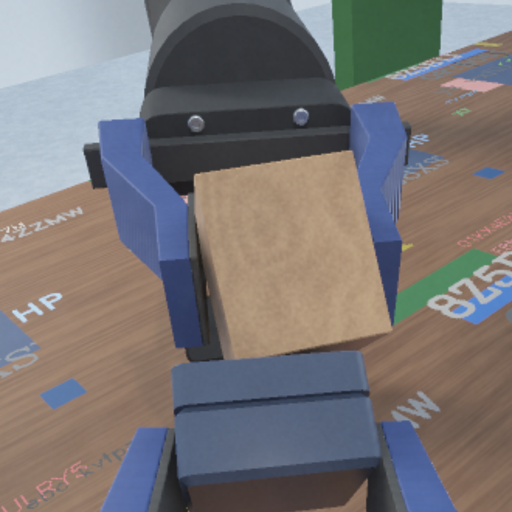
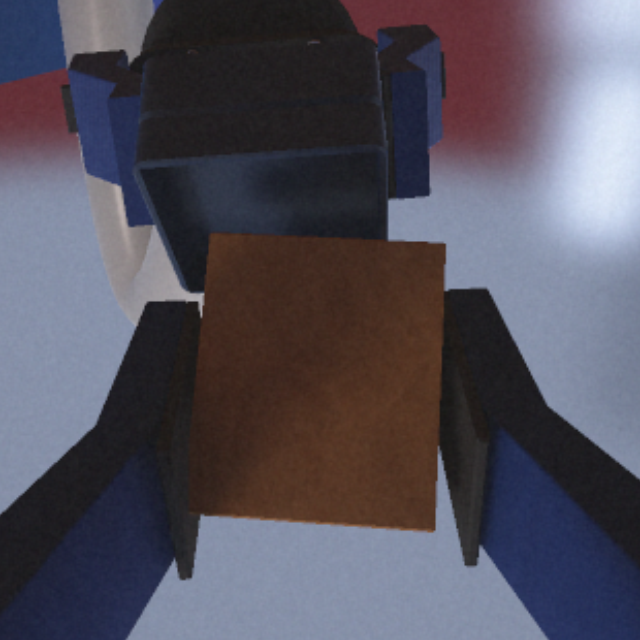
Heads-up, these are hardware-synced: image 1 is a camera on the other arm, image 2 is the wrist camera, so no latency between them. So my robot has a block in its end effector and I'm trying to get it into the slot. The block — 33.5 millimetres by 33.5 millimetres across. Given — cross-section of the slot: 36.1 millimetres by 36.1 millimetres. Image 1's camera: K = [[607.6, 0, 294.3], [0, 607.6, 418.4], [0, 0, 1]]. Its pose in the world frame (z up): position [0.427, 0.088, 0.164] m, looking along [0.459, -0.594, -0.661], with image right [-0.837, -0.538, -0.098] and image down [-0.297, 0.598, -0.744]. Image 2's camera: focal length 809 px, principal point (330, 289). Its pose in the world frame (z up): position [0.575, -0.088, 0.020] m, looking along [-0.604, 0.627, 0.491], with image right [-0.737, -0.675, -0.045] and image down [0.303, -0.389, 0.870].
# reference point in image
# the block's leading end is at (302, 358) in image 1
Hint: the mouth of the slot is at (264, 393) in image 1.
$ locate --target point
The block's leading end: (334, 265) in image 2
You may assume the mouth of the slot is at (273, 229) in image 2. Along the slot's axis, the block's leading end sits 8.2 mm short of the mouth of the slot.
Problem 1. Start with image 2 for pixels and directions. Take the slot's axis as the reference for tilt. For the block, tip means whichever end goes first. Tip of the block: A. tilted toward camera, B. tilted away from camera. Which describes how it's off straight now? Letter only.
A

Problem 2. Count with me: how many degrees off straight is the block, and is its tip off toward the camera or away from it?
19 degrees, toward the camera.

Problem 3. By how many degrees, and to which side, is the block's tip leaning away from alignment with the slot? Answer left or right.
6 degrees, right

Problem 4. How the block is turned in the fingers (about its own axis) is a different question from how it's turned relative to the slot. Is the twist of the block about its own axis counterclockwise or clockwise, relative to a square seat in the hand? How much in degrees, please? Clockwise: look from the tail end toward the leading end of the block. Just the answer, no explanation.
counterclockwise, 4°

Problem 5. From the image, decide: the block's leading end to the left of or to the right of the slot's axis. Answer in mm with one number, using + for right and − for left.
9.8

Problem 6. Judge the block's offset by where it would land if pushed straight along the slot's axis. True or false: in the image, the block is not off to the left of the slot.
True

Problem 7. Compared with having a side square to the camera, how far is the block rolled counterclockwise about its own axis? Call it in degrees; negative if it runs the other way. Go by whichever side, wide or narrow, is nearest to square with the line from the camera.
4

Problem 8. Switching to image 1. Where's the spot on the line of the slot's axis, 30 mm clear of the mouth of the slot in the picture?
(250, 279)

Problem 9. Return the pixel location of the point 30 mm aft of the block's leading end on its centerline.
(274, 232)

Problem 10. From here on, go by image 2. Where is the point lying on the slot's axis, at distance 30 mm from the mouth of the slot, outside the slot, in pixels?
(274, 394)

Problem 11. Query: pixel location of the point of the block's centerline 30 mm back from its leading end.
(321, 454)

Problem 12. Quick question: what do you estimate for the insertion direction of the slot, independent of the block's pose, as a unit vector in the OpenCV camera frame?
[-0.04, -0.86, 0.52]

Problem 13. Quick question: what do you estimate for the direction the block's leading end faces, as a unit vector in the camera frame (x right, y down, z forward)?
[0.07, -0.98, 0.21]

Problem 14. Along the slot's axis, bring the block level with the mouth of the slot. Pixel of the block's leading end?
(331, 224)

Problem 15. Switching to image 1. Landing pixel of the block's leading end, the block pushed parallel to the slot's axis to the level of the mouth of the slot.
(307, 390)

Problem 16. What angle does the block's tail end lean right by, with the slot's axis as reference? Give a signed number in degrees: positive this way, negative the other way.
-5

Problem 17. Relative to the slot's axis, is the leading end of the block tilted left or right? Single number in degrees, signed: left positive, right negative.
-5
